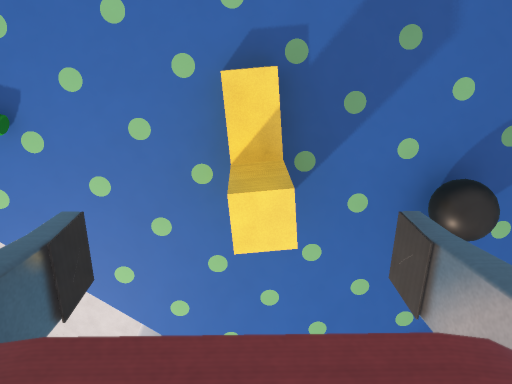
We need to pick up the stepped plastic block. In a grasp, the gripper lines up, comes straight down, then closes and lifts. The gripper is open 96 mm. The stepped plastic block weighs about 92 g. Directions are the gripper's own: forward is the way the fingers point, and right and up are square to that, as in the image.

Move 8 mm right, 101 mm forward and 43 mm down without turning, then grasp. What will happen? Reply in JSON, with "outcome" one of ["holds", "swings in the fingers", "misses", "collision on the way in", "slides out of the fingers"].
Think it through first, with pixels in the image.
Open fingertips: [177, 230] and [334, 229]
Their height above the table: 32 mm
Way in: clear.
The fingers overlap it by 37 mm from their tips.
Width at the pads: 32 mm
Once gripped, the pads press on it head-on.
Weight: about 92 g
Center of mass: [258, 175], 27 mm horizontally from the middle of where it's gripped
The pads can hold that.
Answer: {"outcome": "holds"}

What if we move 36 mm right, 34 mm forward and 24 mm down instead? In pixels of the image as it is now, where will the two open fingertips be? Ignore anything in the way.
[215, 258] and [437, 257]

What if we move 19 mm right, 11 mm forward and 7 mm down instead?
[159, 250] and [431, 249]

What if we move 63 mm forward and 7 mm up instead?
[140, 168] and [344, 169]

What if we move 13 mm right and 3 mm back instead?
[128, 251] and [438, 250]

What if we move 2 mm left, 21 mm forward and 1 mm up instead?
[106, 217] and [367, 217]

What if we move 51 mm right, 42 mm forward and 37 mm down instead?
[249, 274] and [454, 273]

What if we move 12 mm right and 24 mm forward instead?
[146, 216] and [400, 216]

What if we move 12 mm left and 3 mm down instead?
[52, 255] and [356, 253]
